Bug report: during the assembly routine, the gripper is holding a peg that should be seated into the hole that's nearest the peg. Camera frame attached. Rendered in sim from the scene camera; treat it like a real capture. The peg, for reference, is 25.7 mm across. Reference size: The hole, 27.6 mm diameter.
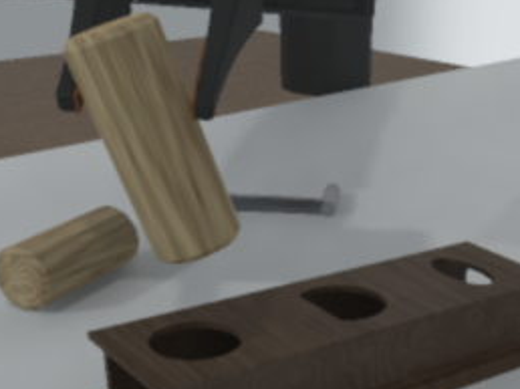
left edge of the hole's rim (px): [148, 342]
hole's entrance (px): [195, 340]
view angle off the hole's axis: 65°
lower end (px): [201, 246]
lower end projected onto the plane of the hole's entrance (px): [206, 340]
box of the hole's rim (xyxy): [148, 321, 241, 360]
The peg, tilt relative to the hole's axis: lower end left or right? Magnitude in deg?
19° right
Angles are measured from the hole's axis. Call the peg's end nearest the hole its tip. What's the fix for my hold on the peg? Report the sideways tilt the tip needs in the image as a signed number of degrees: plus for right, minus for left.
-19°
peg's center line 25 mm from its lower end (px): [165, 163]
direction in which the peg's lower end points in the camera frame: [0.28, 0.82, 0.49]
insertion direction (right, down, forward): [-0.05, 0.87, 0.48]
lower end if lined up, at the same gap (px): [189, 246]
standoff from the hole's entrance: 29.2 mm
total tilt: 19°
